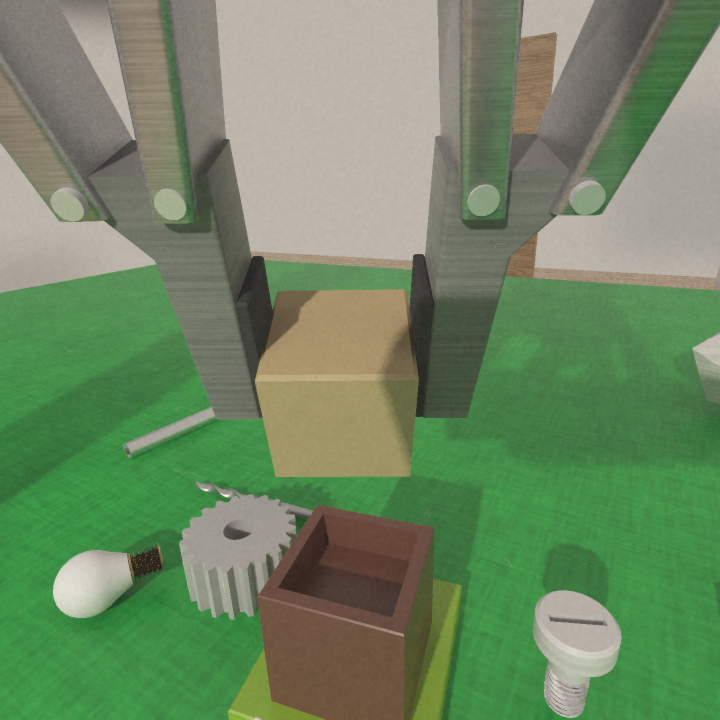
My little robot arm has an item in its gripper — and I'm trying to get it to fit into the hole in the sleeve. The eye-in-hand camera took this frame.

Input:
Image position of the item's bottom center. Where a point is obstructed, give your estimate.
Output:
x=344, y=427
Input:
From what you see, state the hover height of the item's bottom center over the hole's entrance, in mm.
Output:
43.7
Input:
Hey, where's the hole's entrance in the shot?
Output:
x=353, y=558
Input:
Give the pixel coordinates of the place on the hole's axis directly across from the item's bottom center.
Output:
x=347, y=424
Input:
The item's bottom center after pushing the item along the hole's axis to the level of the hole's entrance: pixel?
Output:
x=351, y=563
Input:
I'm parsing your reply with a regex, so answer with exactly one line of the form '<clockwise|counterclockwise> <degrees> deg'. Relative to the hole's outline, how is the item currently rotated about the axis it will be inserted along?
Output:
counterclockwise 18 deg
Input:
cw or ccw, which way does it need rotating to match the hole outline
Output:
cw
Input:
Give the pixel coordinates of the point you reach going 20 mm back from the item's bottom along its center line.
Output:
x=341, y=369
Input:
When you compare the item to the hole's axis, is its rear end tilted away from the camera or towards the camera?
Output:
Towards
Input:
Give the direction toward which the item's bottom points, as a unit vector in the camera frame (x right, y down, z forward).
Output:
[0.02, 0.76, 0.65]
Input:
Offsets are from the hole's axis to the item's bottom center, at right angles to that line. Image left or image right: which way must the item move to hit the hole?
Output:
Image right
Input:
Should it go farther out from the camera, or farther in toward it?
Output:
Farther out from the camera, 2.0 mm.
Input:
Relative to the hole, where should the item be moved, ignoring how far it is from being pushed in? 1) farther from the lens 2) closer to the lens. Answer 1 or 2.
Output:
1
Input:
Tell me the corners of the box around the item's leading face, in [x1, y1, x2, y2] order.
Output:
[280, 387, 405, 476]
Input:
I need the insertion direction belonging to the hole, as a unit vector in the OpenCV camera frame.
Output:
[0.03, 0.94, 0.35]
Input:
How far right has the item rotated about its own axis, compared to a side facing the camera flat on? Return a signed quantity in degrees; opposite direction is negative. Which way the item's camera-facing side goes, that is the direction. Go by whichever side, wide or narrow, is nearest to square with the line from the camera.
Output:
-4
